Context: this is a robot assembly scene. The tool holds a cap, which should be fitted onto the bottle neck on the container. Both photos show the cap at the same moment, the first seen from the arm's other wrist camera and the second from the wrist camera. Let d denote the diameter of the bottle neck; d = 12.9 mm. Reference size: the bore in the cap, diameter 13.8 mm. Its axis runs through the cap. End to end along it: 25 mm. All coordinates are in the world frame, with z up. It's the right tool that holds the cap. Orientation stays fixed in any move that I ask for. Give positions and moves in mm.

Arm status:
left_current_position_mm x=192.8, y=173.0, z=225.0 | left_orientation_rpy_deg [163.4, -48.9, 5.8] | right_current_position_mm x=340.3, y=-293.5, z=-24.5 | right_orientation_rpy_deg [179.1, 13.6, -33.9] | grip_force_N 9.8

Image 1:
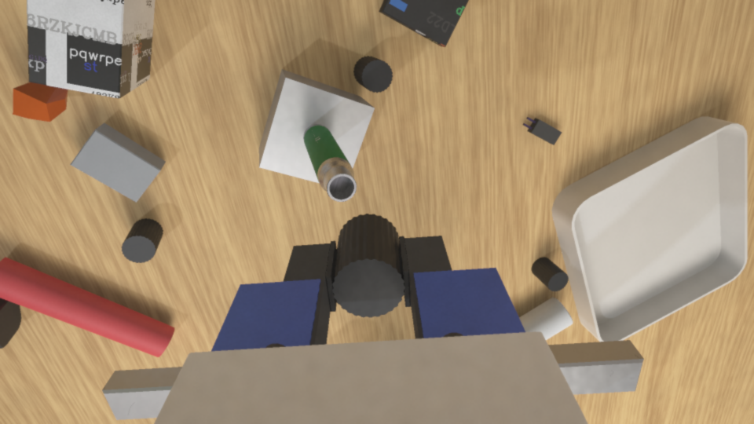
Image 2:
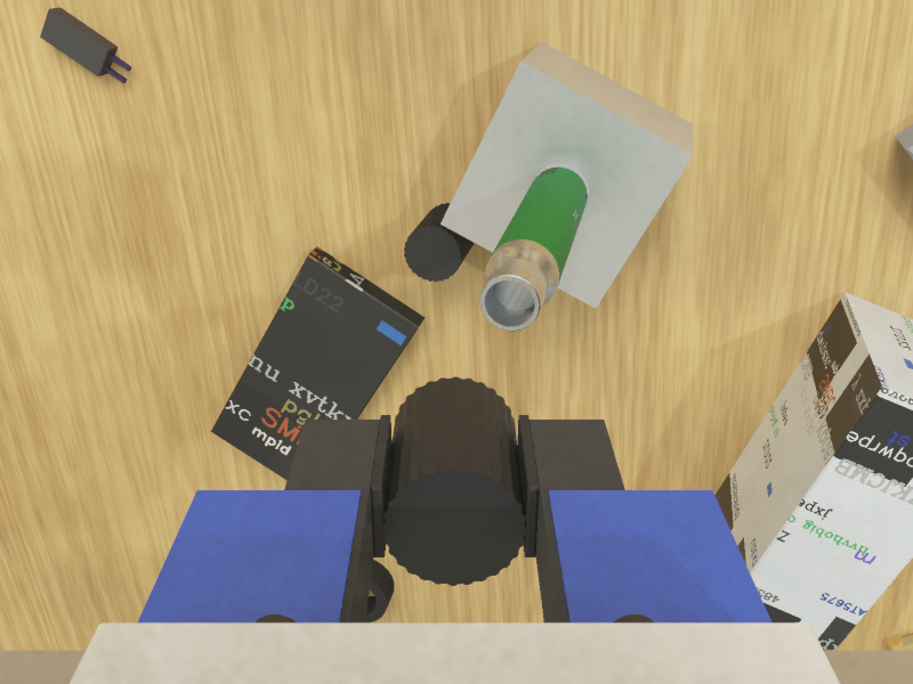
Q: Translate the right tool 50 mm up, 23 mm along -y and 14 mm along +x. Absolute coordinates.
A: x=354.3, y=-316.5, z=25.5
